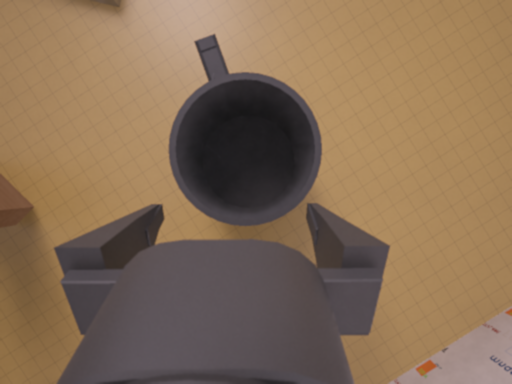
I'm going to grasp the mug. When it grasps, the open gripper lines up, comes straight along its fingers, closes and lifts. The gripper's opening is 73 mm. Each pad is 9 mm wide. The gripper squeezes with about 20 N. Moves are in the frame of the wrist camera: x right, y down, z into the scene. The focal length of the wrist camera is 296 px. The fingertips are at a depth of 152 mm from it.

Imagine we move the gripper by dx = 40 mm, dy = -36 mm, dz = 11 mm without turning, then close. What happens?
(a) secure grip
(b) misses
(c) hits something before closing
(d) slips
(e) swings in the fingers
a
